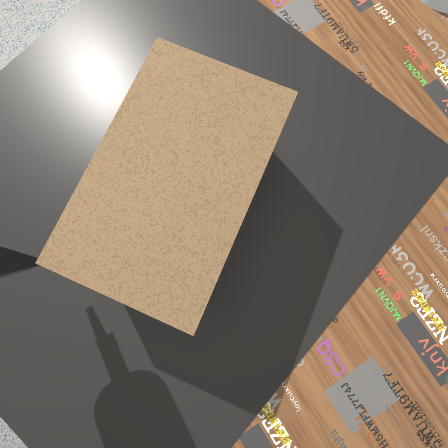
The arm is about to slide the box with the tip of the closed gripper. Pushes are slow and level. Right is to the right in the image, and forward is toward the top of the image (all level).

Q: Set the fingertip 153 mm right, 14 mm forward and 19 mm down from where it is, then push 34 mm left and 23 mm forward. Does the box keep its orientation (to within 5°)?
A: Yes
